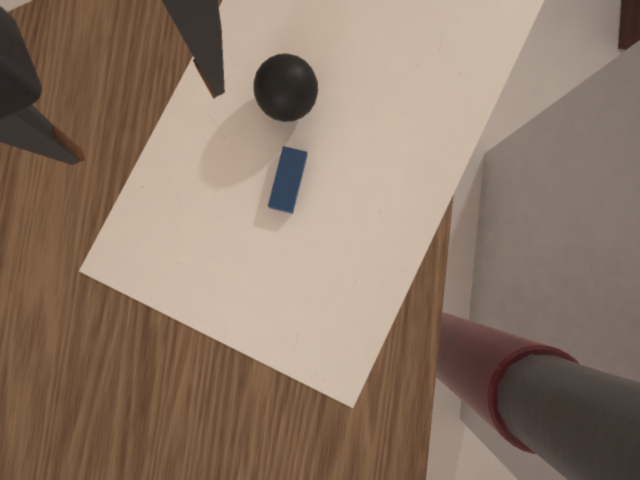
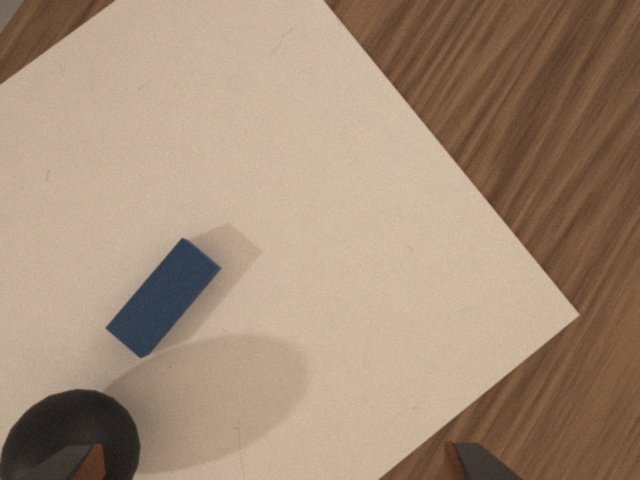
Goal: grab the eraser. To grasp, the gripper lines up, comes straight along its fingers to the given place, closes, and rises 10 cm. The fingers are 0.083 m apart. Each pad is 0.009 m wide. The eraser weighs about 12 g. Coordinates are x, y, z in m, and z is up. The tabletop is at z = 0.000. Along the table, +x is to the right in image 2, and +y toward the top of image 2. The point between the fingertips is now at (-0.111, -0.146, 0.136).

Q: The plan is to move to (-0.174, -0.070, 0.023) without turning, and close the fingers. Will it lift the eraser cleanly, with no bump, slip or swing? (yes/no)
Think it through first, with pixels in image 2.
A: Open fingertips: (68, 212) and (247, 211)
Their height above the table: 0.023 m
Way in: clear.
Between the pads: nothing. They close 0.026 m to the side of it.
Answer: no
